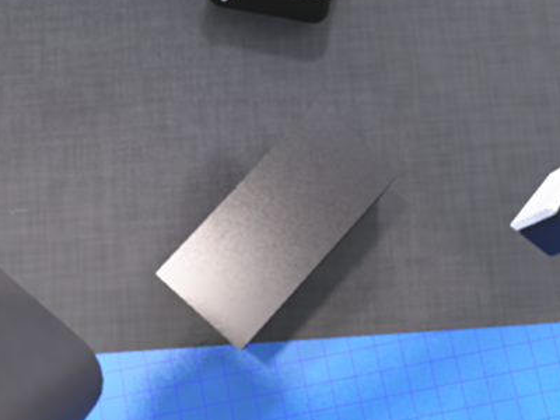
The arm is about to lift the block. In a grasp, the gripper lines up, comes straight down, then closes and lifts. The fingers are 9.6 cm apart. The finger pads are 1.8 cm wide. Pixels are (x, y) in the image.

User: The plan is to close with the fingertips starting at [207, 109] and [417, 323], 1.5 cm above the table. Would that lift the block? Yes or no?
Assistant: Yes
